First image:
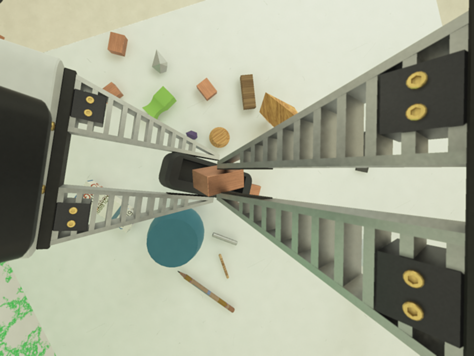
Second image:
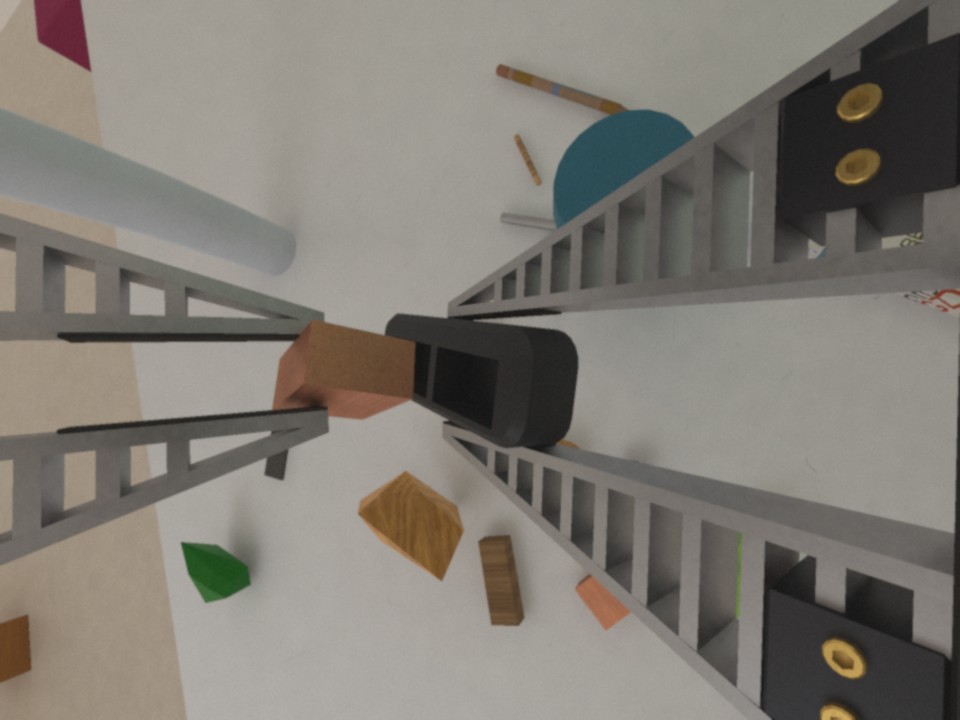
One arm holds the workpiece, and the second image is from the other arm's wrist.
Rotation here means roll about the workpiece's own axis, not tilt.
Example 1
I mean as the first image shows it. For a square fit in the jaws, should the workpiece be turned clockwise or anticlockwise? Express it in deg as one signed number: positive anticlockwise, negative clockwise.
-11
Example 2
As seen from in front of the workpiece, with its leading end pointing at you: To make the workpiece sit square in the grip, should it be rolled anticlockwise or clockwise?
anticlockwise
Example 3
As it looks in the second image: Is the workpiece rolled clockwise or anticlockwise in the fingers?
anticlockwise
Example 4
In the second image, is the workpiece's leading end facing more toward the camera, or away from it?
away
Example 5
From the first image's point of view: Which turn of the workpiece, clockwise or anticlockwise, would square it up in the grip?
clockwise
